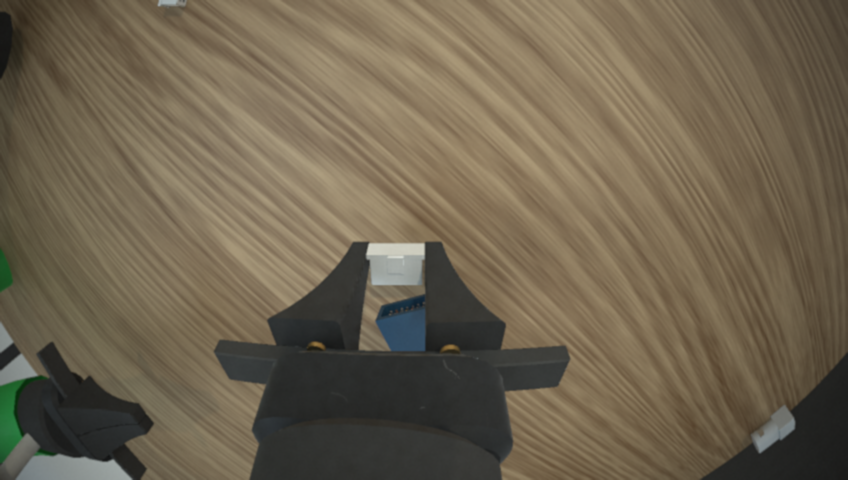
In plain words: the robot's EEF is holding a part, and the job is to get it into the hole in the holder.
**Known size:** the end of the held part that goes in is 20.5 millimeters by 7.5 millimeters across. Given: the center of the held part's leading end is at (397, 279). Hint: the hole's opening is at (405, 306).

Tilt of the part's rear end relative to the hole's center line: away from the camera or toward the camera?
toward

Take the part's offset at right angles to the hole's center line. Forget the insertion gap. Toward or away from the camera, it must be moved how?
Toward the camera

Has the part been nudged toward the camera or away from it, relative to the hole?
Away from it

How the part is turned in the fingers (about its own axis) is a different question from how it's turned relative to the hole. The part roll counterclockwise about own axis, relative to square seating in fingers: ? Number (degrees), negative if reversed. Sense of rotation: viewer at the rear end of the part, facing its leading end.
0

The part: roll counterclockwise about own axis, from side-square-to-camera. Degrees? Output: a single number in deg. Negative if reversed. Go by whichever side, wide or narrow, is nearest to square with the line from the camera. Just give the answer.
-5

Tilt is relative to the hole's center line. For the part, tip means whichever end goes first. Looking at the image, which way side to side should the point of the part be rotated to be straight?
Right

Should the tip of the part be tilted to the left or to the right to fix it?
The tip should be tilted to the right.

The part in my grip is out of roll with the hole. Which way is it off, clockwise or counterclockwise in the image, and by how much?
Counterclockwise, by 5°.

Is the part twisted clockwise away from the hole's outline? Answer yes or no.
No
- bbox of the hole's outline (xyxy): [380, 294, 430, 317]
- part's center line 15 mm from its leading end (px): (396, 249)
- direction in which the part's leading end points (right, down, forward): [0.00, 0.85, 0.53]
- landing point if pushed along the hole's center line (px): (407, 302)
